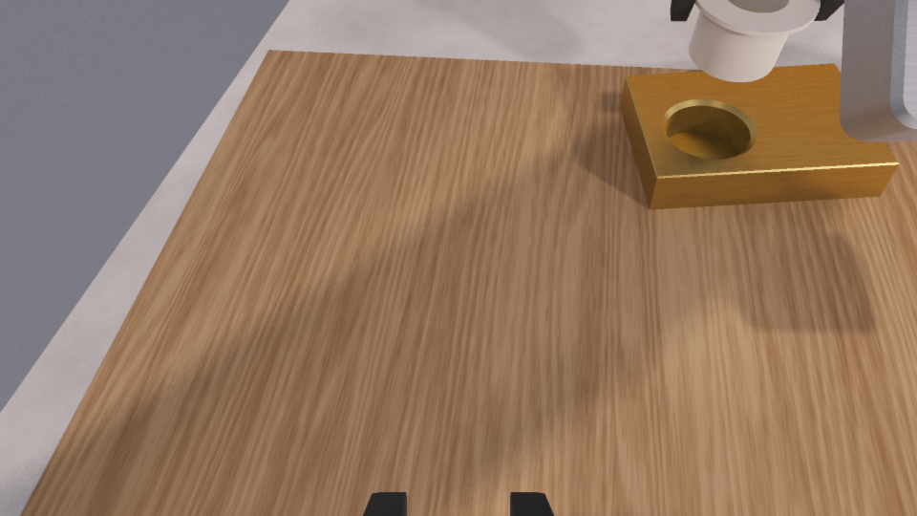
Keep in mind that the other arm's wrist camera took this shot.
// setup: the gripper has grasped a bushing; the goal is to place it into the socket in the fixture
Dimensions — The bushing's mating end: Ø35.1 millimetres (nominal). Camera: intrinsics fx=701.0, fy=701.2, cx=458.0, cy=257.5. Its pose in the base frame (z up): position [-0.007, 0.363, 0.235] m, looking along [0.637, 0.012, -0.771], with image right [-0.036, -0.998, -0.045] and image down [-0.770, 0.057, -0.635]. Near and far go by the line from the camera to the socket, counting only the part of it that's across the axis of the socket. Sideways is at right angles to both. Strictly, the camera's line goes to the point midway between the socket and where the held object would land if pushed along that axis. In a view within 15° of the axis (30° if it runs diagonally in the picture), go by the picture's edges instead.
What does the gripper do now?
Tilt the bushing's tail end 4° left and 4° away from the camera, pivoting on its lower end. Move the bushing 16.2 mm toward the camera. Then slide it straight in.
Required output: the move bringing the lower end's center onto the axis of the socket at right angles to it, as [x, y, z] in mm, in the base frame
[-14.7, 6.9, 0.0]
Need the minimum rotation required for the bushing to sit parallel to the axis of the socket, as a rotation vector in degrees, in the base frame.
[-2, 6, 0]
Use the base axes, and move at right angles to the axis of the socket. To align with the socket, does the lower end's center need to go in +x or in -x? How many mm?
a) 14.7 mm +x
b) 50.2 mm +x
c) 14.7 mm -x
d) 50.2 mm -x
c
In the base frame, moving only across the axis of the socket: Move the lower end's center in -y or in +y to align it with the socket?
+y
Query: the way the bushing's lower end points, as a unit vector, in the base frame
[0.10, 0.04, -0.99]
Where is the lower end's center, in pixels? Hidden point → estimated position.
[731, 53]
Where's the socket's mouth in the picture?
[708, 128]
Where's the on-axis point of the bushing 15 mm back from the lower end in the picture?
[743, 22]
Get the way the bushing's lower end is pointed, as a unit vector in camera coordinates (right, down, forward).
[0.01, 0.56, 0.83]
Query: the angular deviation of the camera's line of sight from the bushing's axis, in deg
53
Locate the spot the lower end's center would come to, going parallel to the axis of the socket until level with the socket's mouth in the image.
[715, 105]
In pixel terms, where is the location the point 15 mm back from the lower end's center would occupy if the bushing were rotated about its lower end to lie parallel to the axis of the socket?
[740, 20]
